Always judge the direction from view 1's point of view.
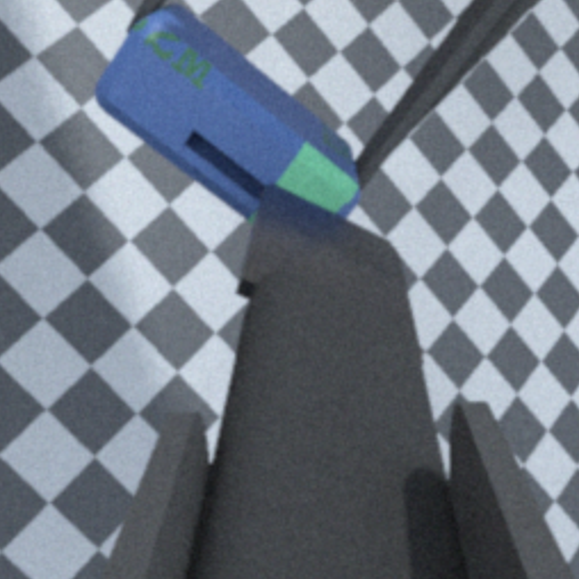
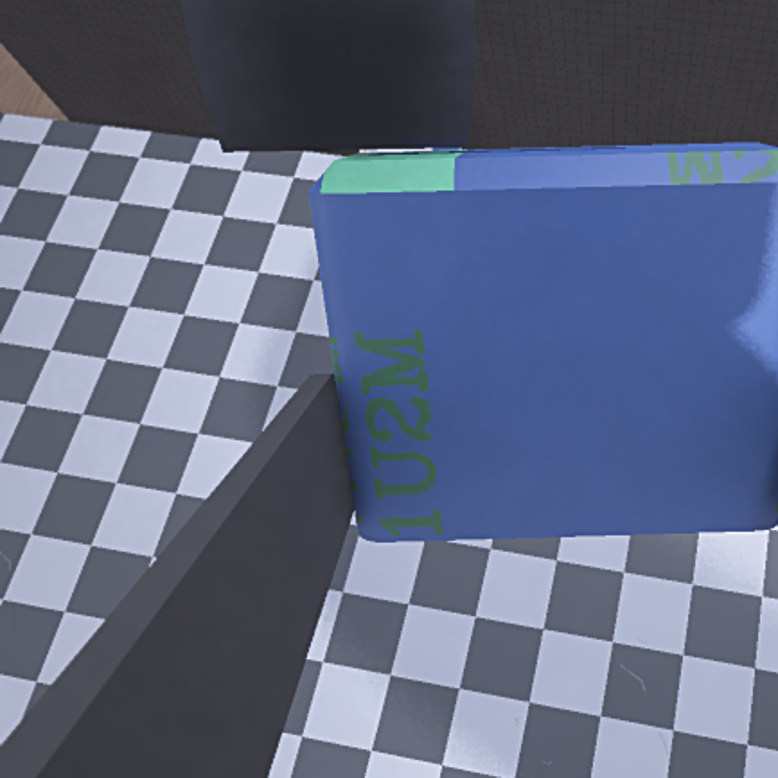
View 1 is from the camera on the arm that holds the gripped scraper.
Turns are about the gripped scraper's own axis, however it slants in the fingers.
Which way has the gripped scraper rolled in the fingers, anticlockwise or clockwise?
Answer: Clockwise
